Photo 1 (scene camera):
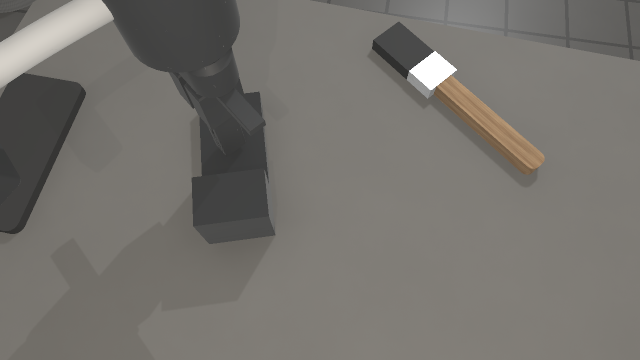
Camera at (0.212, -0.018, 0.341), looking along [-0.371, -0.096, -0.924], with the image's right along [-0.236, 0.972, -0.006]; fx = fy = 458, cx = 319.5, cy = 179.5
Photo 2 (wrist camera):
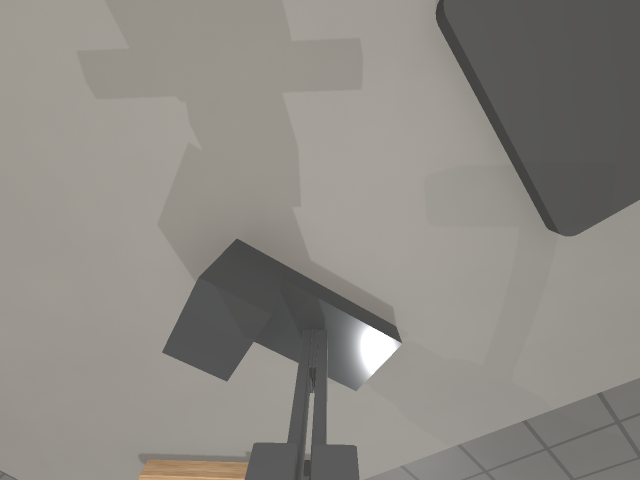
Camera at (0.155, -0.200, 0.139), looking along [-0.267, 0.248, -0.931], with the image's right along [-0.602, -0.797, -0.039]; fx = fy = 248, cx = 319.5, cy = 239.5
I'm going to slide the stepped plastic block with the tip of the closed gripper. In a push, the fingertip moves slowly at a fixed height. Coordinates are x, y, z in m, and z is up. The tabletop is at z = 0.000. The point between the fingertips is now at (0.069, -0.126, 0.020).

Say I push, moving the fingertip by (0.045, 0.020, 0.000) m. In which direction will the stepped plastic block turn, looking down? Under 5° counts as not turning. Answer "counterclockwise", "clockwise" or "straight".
straight

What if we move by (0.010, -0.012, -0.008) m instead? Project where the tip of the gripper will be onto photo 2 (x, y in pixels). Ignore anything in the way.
(322, 312)

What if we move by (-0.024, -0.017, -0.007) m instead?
(359, 344)

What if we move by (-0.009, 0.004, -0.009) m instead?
(319, 342)

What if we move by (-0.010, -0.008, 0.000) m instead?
(335, 345)
